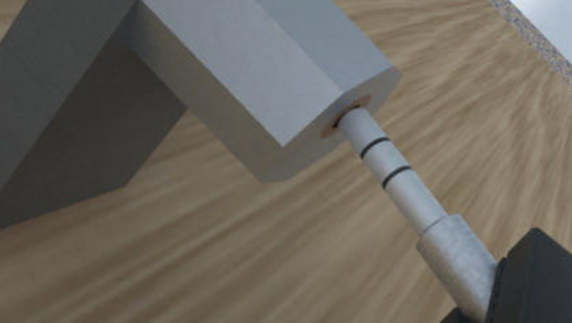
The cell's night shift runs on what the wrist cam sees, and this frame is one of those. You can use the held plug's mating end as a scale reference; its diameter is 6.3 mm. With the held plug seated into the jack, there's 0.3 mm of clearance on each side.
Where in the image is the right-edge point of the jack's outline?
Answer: [359, 104]
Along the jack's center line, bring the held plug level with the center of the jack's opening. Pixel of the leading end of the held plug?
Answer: [347, 112]
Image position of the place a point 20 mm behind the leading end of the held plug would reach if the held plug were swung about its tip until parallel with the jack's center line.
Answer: [420, 189]
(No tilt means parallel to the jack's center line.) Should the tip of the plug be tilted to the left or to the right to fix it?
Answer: The tip should be tilted to the left.
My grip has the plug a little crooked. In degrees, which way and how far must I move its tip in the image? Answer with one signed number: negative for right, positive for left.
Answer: 5.6°
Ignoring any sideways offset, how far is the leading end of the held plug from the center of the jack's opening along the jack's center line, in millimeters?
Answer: 1 mm
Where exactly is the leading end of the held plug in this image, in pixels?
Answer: [350, 116]
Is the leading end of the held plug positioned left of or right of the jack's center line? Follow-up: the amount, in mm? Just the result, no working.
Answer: 1 mm right
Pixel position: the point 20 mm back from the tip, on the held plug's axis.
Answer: [407, 190]
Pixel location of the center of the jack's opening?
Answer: [346, 116]
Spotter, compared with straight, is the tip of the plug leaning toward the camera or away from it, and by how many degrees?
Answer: Away from the camera, 19.1°
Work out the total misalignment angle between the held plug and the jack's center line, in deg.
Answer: 19.9
